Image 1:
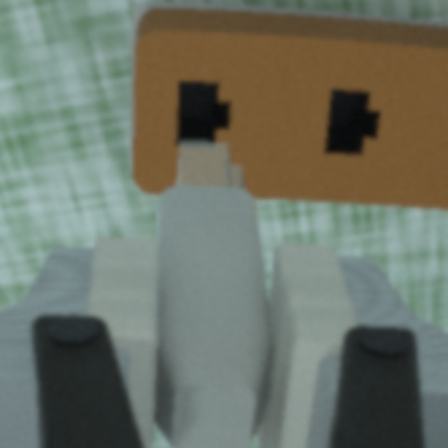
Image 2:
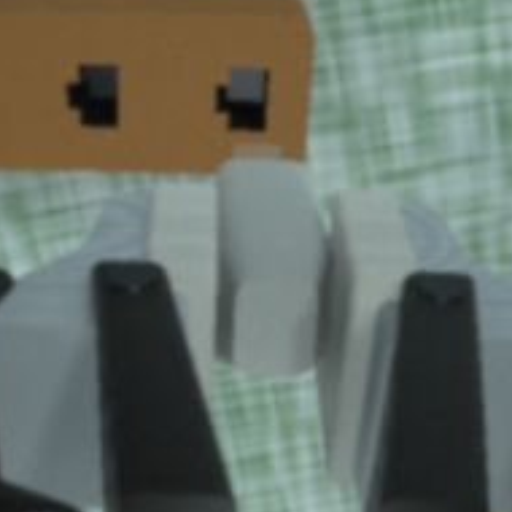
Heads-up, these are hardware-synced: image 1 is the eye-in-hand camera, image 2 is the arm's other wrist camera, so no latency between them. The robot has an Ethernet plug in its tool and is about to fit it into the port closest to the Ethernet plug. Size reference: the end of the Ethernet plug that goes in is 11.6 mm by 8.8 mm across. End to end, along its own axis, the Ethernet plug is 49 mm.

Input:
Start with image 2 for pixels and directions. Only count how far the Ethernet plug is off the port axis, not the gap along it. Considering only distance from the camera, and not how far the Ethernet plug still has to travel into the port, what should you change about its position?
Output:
Move it closer to the camera

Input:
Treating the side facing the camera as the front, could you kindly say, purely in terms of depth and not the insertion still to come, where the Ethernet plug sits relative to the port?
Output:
Behind it

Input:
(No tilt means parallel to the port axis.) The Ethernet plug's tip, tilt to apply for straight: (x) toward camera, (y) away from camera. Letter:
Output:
x

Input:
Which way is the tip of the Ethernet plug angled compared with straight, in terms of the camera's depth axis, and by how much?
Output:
Away from the camera, 8.3°

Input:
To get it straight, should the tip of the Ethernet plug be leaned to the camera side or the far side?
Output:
Lean it 8.3° to the camera side.
